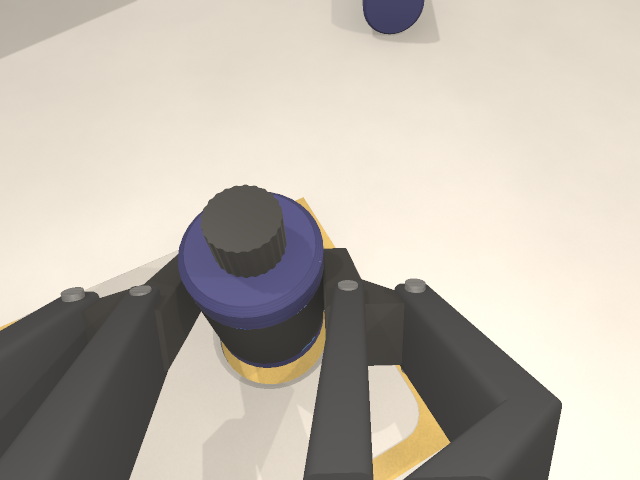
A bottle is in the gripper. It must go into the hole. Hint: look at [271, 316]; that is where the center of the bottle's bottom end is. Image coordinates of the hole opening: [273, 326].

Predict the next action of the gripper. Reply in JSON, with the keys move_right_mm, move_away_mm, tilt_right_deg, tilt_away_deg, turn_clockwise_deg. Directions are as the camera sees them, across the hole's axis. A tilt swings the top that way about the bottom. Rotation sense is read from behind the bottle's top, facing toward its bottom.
{"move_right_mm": -0.4, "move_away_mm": -1.3, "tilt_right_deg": 0, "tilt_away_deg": 0, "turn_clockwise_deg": 0}
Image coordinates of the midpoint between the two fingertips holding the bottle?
[264, 274]
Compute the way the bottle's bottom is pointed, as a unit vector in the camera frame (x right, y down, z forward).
[0.01, 0.51, 0.86]
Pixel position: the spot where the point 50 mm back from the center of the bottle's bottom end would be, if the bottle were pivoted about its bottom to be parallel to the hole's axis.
[249, 243]
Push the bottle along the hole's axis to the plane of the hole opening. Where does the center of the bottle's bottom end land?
[273, 322]
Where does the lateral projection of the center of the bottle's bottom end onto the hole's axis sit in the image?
[271, 320]
